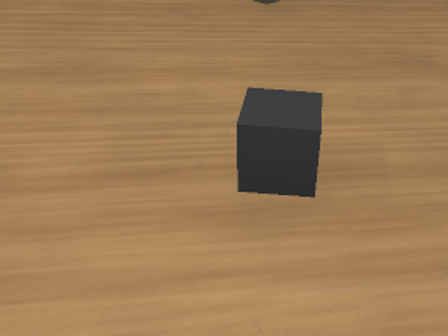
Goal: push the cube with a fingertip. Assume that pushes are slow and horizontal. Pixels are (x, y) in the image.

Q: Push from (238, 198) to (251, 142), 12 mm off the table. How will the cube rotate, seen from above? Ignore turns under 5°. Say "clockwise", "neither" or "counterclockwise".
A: clockwise
